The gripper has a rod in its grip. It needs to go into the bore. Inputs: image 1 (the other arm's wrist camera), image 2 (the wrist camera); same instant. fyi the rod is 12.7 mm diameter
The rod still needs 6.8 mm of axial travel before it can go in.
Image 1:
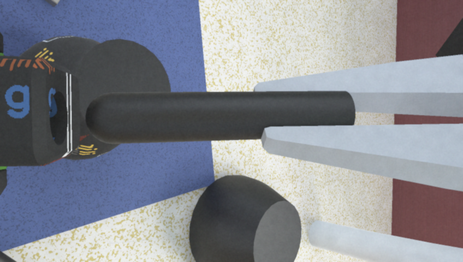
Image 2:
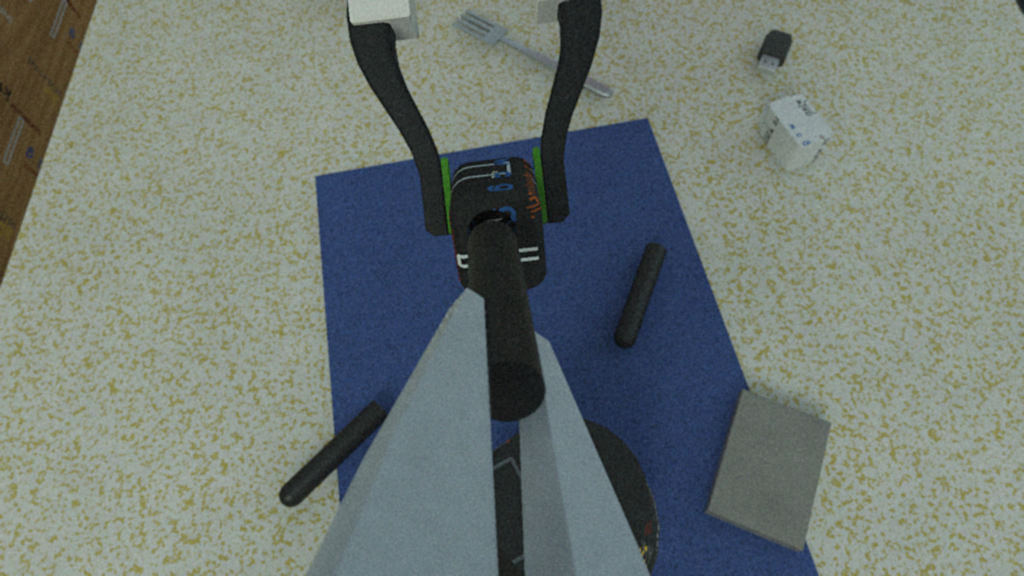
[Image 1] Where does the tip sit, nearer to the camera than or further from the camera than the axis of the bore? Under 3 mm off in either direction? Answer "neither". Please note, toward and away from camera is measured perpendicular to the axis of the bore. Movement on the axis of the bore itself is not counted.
neither

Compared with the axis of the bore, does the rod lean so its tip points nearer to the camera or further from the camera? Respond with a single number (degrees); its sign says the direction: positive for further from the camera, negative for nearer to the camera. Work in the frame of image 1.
2

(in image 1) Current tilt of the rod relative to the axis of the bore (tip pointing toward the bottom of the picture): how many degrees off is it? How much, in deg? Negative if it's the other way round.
2
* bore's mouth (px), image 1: [59, 118]
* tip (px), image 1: [86, 118]
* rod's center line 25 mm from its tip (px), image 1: [190, 116]
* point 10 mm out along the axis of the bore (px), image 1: [102, 118]
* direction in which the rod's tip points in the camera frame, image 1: [-0.99, 0.03, -0.15]
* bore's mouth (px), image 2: [491, 232]
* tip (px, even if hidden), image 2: [491, 236]
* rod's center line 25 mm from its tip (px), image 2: [496, 280]
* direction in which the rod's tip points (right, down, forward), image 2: [-0.07, -0.47, 0.88]
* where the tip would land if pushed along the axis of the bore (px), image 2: [491, 225]
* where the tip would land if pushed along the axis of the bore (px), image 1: [56, 118]
